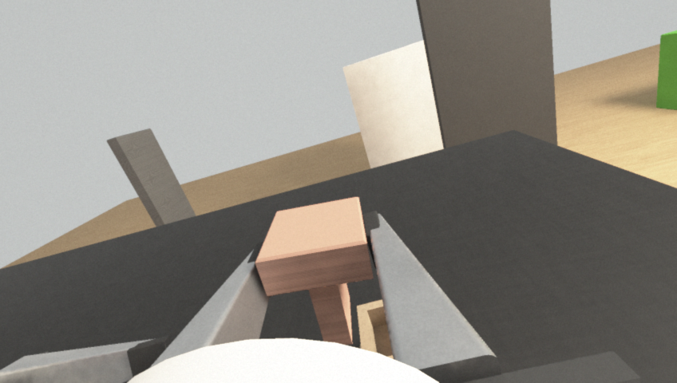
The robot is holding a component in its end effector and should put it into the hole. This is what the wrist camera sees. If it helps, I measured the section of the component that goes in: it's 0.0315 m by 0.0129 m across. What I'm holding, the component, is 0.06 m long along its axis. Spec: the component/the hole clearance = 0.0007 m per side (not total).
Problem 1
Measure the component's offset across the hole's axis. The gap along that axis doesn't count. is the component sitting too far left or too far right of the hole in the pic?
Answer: too far left

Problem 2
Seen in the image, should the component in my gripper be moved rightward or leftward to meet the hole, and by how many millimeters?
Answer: Rightward, 20.5 mm

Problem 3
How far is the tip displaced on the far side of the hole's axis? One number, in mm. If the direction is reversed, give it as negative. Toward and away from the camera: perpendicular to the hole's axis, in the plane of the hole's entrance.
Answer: 4.5

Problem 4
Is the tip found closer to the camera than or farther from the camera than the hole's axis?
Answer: farther

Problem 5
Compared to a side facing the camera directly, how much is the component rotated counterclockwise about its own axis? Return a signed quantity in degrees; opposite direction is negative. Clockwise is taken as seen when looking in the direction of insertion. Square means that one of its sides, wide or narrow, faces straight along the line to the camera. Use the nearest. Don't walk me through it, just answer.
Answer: -11

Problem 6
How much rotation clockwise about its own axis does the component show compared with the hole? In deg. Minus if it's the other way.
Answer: 1

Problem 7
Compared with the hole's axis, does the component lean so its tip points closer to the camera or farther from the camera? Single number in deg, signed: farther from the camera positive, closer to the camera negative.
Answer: 3

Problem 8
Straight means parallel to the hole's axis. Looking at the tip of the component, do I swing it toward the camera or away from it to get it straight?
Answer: Toward

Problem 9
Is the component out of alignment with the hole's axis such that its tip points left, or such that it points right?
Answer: left
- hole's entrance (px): [383, 329]
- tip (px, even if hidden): [339, 321]
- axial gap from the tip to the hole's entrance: 11.2 mm
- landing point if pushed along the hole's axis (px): [345, 337]
